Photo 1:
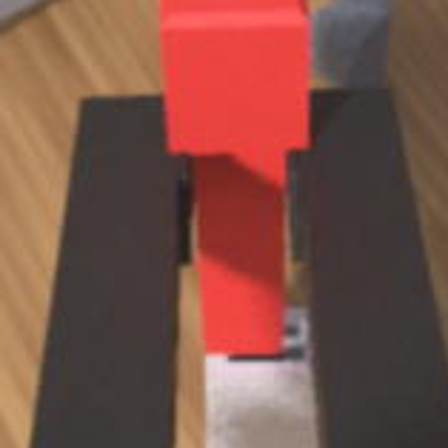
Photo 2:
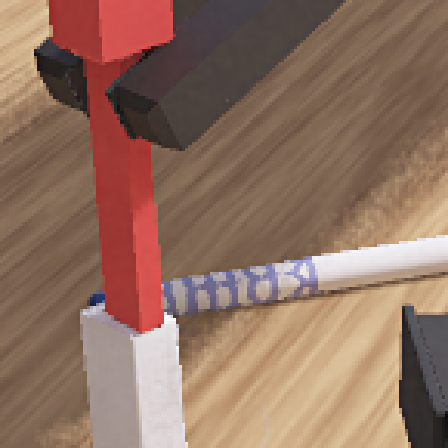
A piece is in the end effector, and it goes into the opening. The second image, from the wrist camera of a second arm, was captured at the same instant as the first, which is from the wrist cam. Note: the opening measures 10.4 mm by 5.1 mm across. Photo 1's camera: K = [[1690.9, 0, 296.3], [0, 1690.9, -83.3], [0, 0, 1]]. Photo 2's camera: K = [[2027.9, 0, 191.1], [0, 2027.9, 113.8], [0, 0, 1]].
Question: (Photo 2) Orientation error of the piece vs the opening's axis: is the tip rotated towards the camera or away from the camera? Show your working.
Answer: Tip at (134, 320)
50 mm back along its center line: (112, 43)
If it were straight, that would be at (110, 39)
The difference has a component of 3.5 px towards the camera
At about 1.85 px/mm, that's 3.5 / 1.85 = 1.9 mm
Its upper end leans asin(1.9 / 50) = 2° that way, so its tip points away from the camera
Answer: away
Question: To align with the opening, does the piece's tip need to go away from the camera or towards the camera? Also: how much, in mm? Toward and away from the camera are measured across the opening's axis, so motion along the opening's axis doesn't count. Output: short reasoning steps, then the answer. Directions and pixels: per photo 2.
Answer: Photo 2: tip at (134, 320), opening at (127, 315)
Photo 1: tip at (243, 338), opening at (267, 343)
Let g be the gap along the axis, d the offset away from photo 2's camera, and s the offset to the right in photo 2
s ≈ 1.2 mm
In photo 2 it looks -0.9 mm out along the axis: 0.91 g + 0.42 d = -0.9
In photo 1 it looks -3.0 mm across the axis (right is positive): 0.87 d - 0.49 s = -3.0
Solving: g = 0.3 mm, d = -2.8 mm
Answer: away, 2.8 mm
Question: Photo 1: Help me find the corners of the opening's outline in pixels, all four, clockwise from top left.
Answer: (225, 326), (307, 324), (309, 361), (226, 362)
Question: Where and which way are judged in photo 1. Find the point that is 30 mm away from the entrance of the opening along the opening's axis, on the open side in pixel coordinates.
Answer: (275, 215)
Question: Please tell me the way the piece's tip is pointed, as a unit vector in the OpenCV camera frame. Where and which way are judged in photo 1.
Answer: [-0.01, 0.68, 0.73]
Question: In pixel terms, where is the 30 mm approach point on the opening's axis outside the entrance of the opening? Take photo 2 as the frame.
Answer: (113, 151)
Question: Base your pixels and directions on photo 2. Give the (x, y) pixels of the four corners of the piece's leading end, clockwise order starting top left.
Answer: (106, 314), (128, 305), (164, 325), (141, 334)
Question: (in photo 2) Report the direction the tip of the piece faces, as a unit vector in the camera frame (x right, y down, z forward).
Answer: [0.06, 0.93, 0.37]
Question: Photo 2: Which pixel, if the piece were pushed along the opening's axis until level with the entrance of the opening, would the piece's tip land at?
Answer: (135, 321)
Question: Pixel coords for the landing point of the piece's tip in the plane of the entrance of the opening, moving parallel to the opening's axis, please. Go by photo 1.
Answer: (243, 339)
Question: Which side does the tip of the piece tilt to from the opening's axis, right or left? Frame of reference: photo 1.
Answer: right
